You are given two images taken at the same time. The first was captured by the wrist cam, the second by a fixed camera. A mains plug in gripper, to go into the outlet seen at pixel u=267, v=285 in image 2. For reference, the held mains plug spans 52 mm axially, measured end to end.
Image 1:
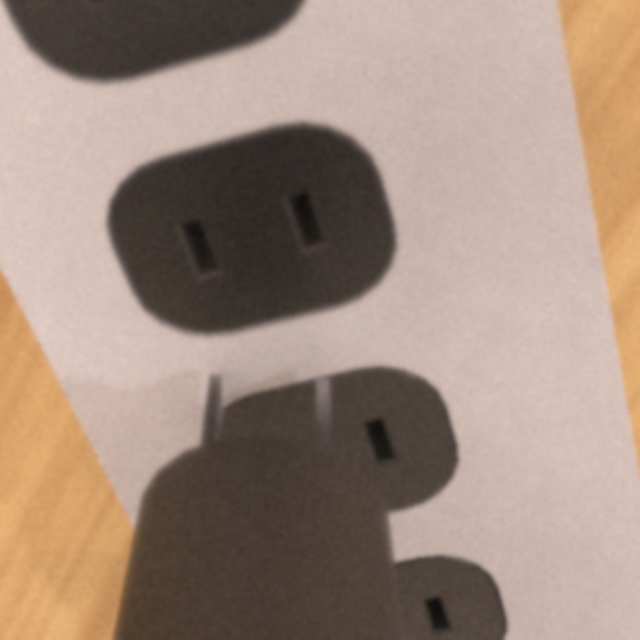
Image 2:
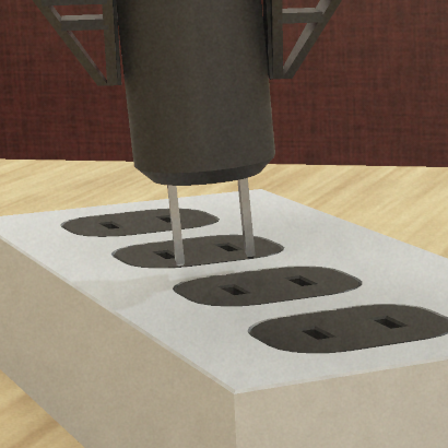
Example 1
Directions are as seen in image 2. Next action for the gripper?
Swing the mains plug's rear end 3° to the right, pivoting on its leading end. Roll it 17° anticlockwise, as seen from its rear end. Move the mains plug 9 mm to the right and 12 mm nearer to the camera. Then guide it straight in.
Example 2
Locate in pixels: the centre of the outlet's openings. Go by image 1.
(331, 453)
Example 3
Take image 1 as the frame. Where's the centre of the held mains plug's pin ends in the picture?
(268, 394)
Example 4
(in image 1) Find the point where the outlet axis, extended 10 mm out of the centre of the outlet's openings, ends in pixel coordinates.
(339, 522)
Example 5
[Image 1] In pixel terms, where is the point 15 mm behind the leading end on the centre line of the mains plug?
(264, 502)
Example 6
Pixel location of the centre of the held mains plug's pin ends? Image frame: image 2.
(215, 258)
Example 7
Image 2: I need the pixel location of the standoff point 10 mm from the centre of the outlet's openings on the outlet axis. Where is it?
(265, 229)
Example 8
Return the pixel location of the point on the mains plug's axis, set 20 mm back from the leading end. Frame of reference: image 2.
(204, 150)
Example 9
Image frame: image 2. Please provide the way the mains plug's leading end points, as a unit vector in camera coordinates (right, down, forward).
[0.07, 0.96, 0.26]
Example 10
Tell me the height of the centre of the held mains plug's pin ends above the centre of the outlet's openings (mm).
3 mm
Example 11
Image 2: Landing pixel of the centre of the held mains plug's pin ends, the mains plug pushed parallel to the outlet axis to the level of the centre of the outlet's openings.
(215, 272)
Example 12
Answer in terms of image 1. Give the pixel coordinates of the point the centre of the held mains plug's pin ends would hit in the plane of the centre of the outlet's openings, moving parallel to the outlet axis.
(268, 378)
